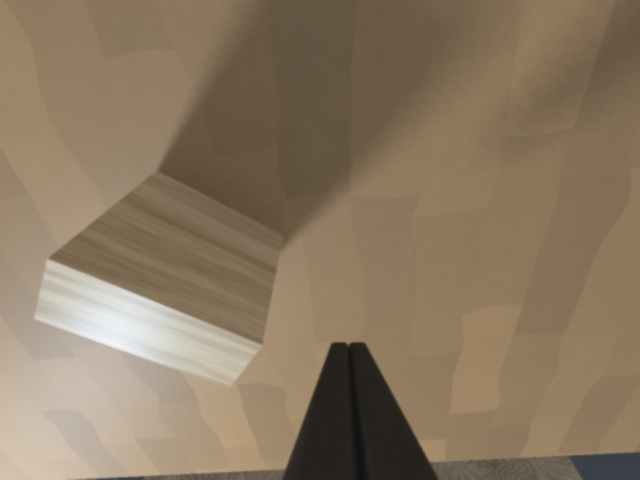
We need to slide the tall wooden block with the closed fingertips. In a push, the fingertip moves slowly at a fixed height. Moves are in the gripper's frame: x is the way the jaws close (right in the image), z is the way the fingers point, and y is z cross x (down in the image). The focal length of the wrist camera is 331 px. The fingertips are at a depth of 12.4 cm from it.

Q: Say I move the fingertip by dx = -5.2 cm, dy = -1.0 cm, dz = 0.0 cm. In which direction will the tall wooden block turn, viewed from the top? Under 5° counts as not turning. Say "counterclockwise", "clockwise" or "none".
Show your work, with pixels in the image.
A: The push goes from (347, 352) to (204, 332).
In the image, it goes mostly left.
The center of mass is at (189, 267). Projected to the push's height, it's at (168, 301).
The push's line passes below the center of mass.
Pushing left, below the center of mass, turns it clockwise.
Answer: clockwise

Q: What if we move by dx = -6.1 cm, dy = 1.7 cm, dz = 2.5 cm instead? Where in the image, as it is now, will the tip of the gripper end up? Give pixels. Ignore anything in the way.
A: (211, 333)

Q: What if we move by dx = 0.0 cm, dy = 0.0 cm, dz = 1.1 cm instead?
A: (345, 330)

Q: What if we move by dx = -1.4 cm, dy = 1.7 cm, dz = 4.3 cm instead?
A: (313, 305)

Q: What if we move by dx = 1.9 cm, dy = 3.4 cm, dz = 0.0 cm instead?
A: (387, 406)

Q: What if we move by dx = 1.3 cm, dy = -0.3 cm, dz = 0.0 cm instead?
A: (384, 346)

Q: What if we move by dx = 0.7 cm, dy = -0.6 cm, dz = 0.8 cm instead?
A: (366, 325)

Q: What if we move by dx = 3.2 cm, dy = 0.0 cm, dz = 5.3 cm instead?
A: (403, 268)
